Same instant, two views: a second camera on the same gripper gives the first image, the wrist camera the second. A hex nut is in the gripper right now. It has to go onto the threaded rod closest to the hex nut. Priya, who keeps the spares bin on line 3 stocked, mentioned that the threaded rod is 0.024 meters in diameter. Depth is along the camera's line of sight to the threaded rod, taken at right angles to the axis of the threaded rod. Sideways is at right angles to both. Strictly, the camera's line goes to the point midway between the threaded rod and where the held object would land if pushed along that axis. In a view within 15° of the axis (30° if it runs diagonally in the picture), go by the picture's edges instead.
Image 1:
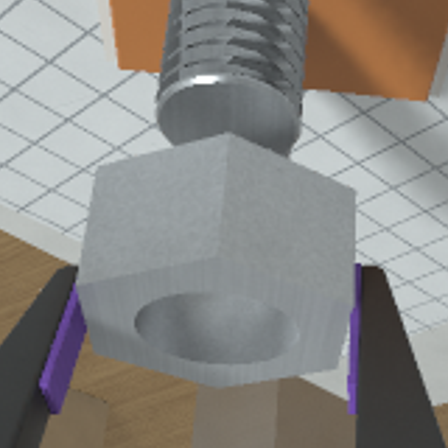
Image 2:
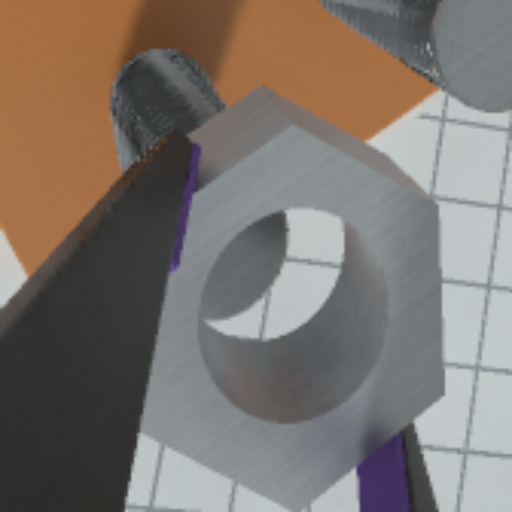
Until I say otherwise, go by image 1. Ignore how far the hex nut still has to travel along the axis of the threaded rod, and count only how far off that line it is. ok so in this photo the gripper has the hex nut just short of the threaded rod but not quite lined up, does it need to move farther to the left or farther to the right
farther to the left
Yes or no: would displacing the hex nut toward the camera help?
Yes
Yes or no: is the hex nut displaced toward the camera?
No
